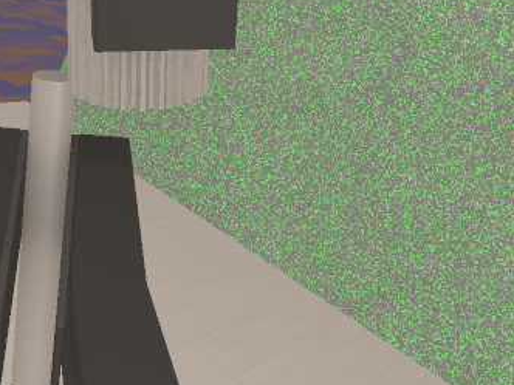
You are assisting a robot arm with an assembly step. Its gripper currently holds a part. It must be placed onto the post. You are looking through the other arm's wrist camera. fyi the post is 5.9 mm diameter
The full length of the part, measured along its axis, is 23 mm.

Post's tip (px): [54, 75]
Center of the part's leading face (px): [137, 87]
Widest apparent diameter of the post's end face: 44 px
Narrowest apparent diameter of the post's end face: 11 px
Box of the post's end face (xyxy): [32, 70, 76, 81]
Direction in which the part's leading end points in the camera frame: [0.03, 0.93, 0.36]
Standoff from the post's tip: 1 mm
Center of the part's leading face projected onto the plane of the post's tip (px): [136, 94]
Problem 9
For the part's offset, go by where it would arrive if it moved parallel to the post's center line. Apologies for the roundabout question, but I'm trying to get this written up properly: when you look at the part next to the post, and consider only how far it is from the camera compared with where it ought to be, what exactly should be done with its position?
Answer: Move it farther from the camera
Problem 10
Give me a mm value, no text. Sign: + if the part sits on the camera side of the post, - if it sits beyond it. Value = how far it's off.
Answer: 6
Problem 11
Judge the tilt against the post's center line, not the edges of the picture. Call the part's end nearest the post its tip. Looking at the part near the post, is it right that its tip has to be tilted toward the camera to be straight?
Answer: Yes
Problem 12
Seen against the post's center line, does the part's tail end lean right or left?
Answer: Left
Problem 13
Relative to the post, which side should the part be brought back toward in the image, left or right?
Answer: Left
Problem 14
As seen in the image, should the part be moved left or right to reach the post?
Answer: Left
